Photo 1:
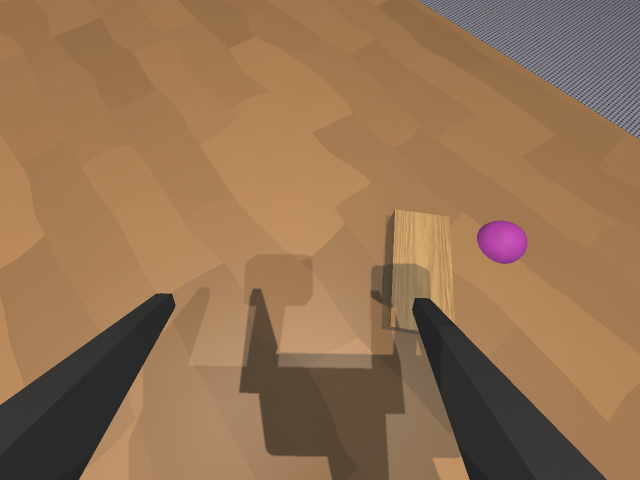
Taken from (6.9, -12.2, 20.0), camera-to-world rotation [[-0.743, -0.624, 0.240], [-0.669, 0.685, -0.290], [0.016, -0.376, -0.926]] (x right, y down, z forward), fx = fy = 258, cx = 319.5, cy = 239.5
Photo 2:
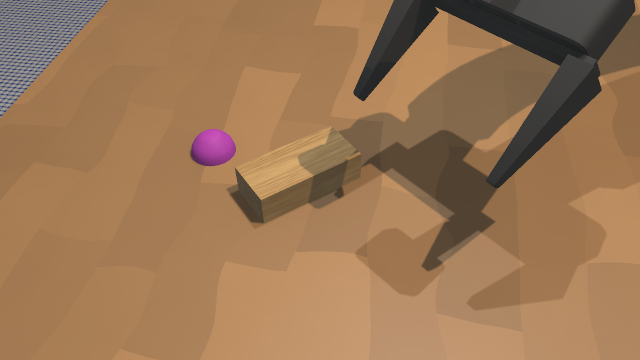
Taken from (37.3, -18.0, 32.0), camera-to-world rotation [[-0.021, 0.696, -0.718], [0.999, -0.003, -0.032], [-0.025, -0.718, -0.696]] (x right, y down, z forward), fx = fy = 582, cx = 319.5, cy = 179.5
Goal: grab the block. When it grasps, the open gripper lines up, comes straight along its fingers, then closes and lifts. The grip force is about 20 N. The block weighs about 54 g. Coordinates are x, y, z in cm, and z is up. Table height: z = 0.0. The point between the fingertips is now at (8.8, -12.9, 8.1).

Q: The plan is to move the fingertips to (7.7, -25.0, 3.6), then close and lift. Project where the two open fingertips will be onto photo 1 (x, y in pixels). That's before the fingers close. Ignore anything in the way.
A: (350, 197) and (496, 200)

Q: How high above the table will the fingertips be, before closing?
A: 3.6 cm

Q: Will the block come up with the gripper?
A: No

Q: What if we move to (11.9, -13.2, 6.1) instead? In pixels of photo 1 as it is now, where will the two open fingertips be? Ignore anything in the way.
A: (163, 264) and (358, 268)

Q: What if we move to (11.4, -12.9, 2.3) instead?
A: (194, 287) and (352, 290)

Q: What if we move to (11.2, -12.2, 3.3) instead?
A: (179, 294) and (349, 298)

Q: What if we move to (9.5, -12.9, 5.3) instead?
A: (192, 299) and (385, 303)

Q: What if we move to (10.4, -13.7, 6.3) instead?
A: (184, 274) and (385, 278)

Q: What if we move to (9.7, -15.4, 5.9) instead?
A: (221, 262) and (412, 266)
